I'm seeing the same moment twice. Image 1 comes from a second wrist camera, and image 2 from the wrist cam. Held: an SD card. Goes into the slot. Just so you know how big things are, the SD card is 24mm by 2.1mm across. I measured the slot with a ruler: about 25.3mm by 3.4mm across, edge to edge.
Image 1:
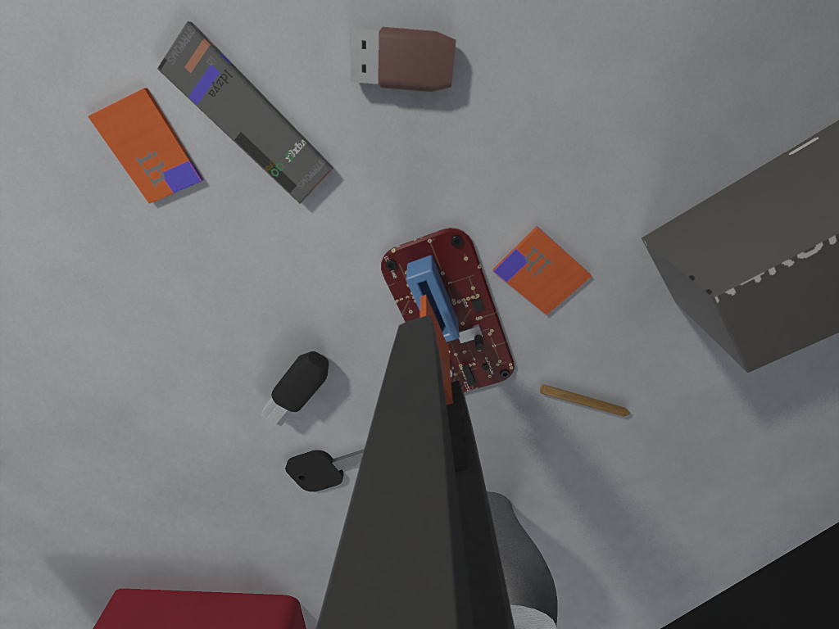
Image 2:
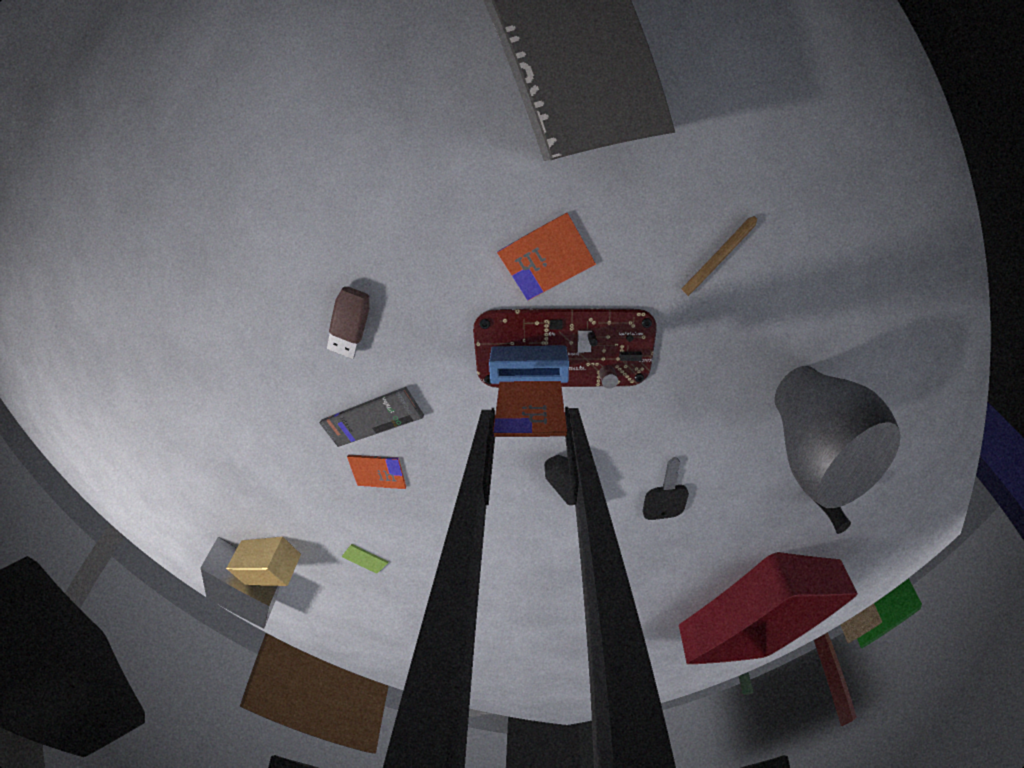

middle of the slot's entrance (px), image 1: (433, 309)
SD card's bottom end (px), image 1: (434, 322)
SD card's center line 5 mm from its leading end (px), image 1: (435, 329)
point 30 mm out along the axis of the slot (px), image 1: (434, 356)
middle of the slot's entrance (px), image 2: (529, 372)
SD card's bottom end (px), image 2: (530, 383)
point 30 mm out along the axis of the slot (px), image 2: (529, 416)
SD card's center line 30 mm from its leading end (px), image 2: (530, 430)
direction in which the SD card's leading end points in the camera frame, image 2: [0.04, -0.53, 0.85]
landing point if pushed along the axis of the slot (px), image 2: (530, 372)
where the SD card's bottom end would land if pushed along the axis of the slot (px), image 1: (434, 310)
